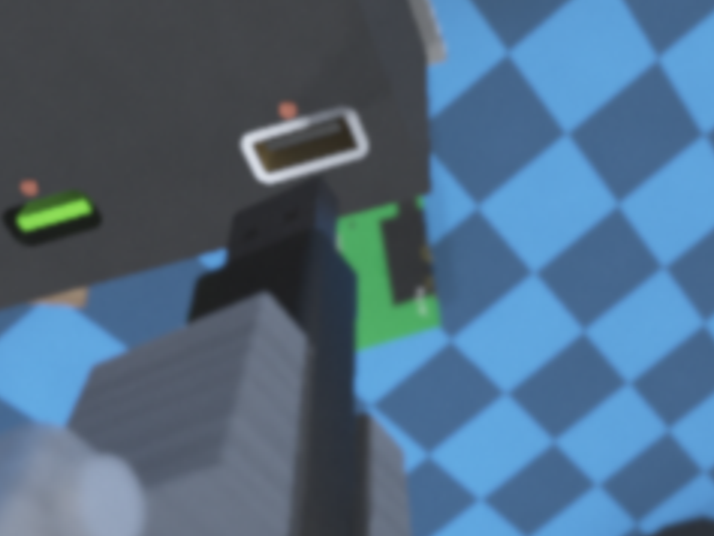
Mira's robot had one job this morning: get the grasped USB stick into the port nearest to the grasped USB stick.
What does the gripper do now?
Swing the grasped USB stick's rear end 2 deg to the left and 3 deg nearer to the camera, pivoting on its leading end. Roll it 10 deg clockwise, as seen from its rear end. Shift the grasped USB stick 0.9 mm to the right and 2.6 mm nearer to the camera. Then guide it straight in.
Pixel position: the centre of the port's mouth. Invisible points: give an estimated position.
[304, 145]
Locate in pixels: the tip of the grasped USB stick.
[286, 206]
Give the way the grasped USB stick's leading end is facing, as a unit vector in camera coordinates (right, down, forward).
[0.00, -0.61, 0.79]
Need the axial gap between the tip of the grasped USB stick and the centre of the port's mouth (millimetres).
9.7 mm
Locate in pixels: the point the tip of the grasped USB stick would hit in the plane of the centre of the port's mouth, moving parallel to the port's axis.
[294, 161]
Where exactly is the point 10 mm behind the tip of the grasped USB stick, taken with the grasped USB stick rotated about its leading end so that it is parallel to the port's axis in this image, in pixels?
[275, 260]
